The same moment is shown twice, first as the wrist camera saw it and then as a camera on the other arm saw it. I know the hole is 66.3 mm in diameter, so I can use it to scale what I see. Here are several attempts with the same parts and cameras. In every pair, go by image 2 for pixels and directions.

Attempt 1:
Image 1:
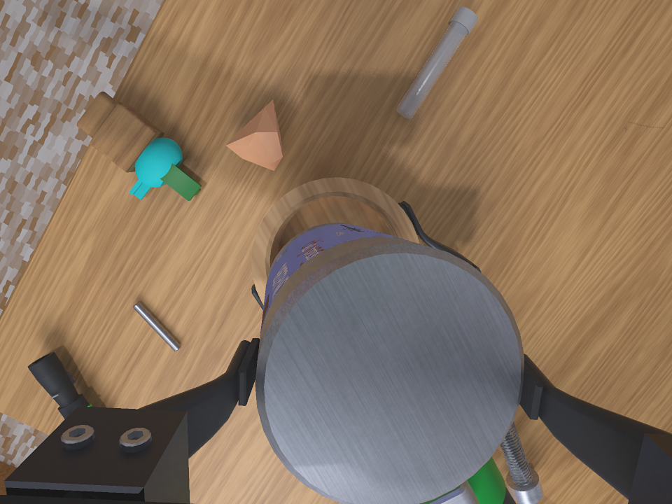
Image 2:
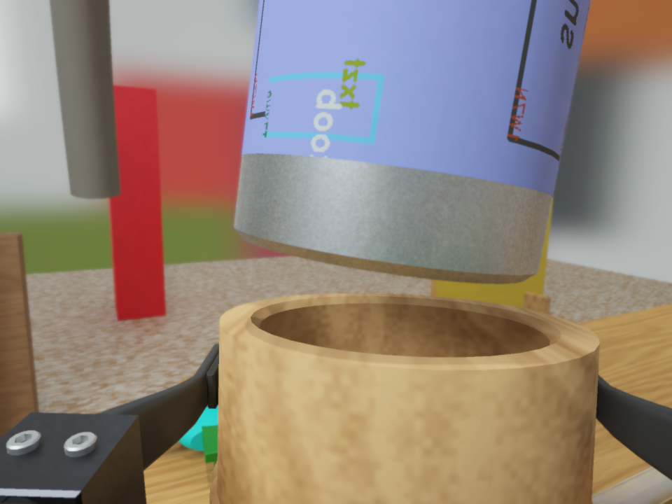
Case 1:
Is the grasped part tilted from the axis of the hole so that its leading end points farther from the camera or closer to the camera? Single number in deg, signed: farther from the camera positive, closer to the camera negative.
3
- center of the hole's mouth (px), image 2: [398, 316]
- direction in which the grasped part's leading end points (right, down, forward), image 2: [-0.14, 0.98, 0.11]

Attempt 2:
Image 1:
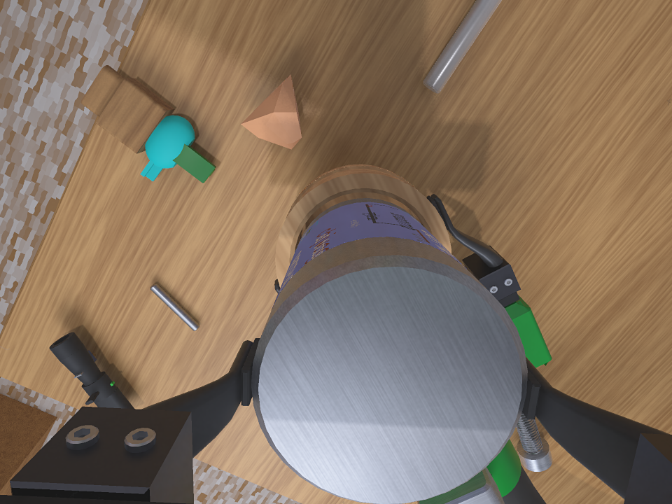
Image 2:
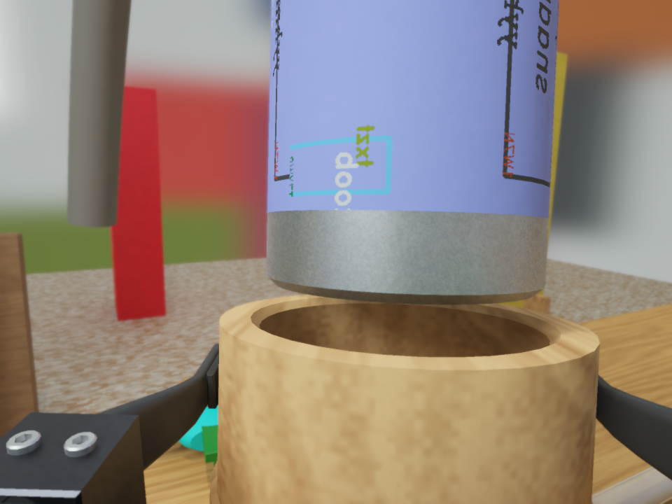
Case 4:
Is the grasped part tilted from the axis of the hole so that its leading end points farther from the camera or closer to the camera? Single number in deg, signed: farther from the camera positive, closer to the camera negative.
0
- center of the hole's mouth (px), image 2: [398, 316]
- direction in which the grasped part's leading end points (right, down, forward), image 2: [-0.03, 1.00, 0.04]

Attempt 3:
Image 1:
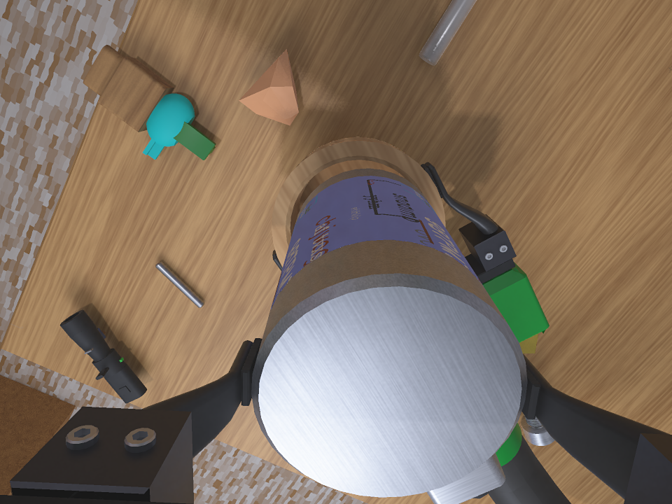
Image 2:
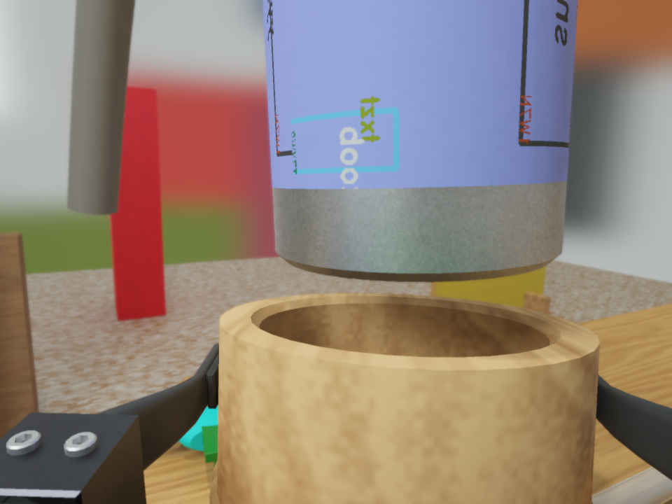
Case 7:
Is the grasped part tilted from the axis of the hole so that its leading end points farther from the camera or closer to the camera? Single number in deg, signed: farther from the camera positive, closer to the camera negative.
8
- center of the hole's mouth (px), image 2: [398, 316]
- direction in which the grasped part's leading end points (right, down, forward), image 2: [0.03, 0.98, 0.17]
